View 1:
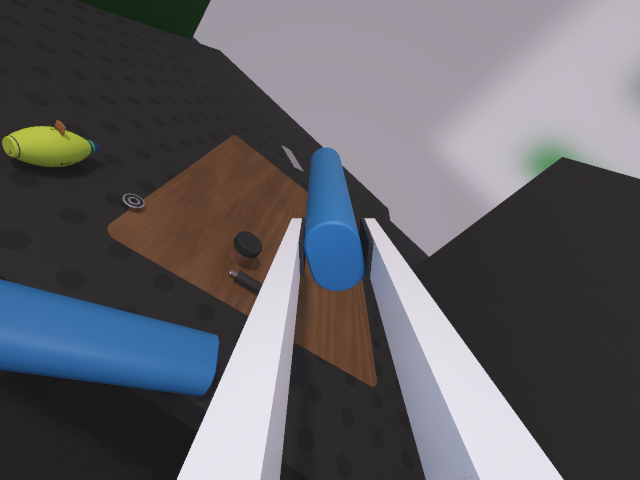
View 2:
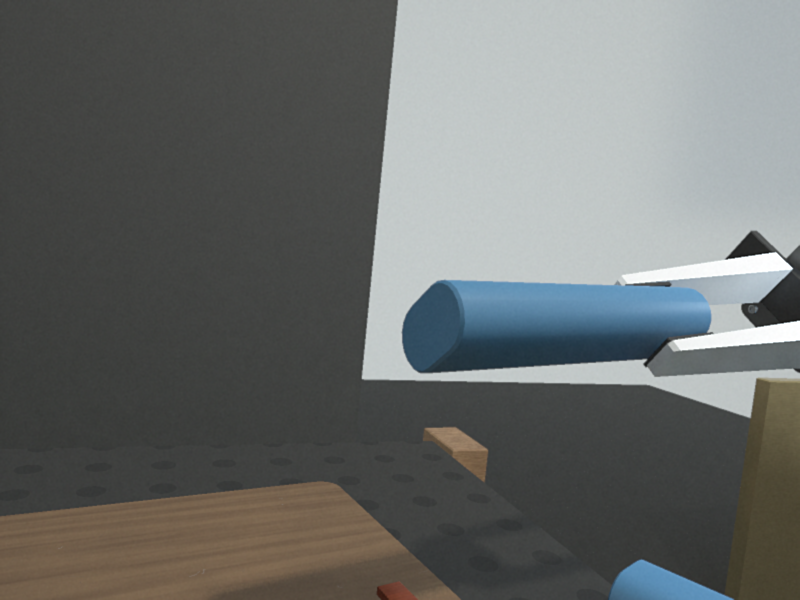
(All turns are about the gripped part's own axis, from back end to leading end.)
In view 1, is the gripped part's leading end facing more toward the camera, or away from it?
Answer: away
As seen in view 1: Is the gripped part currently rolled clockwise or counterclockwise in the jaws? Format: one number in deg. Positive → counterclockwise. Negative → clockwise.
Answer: 13
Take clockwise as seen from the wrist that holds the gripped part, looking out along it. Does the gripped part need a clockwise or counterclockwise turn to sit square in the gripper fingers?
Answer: clockwise
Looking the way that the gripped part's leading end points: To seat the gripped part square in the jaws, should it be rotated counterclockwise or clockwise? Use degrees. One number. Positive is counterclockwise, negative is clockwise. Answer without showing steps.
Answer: -13
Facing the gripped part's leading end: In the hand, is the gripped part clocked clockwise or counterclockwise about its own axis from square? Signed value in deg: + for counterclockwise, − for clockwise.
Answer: -13
